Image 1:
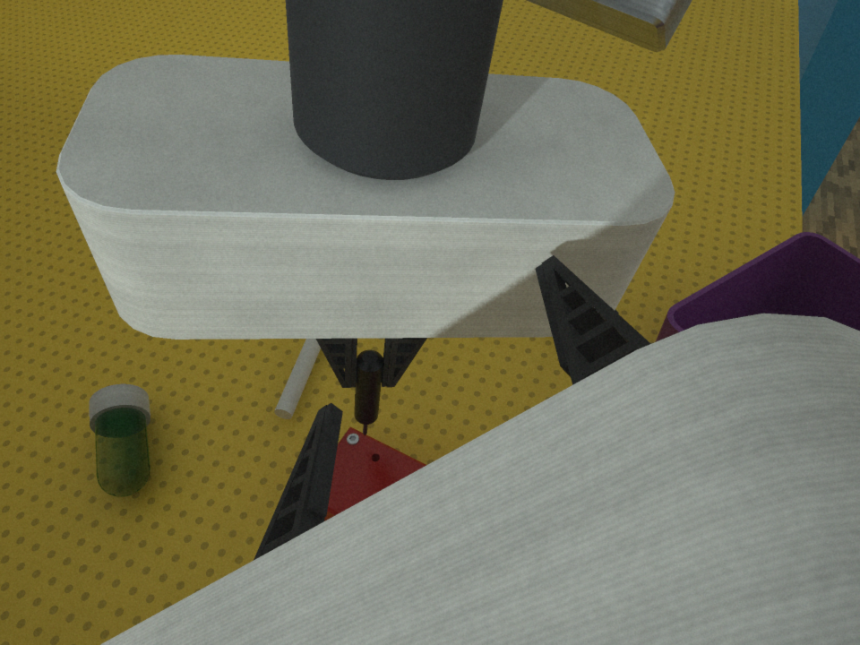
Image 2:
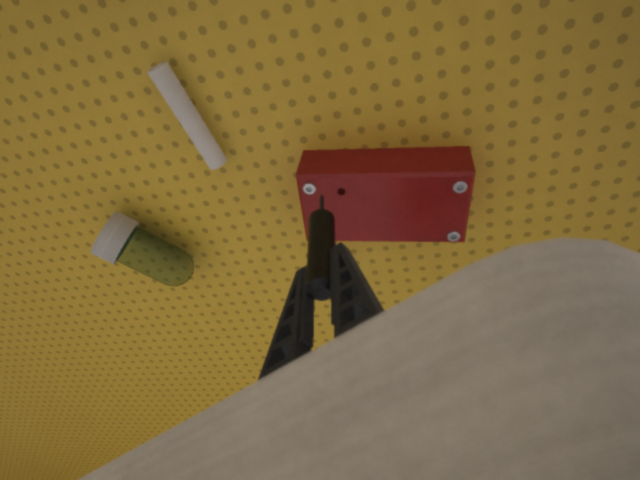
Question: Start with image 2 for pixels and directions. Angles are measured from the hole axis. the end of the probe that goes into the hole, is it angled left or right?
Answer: left
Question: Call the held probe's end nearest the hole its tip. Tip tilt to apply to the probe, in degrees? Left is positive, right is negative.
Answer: -6.5°
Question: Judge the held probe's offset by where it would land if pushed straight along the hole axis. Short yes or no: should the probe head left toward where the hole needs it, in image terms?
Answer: No
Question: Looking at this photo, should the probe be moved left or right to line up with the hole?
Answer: It should be moved right.
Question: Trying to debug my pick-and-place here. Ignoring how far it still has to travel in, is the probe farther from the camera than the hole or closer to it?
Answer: Closer
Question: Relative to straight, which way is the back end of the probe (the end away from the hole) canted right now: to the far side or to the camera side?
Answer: Camera side
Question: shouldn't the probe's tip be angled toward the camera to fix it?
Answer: yes
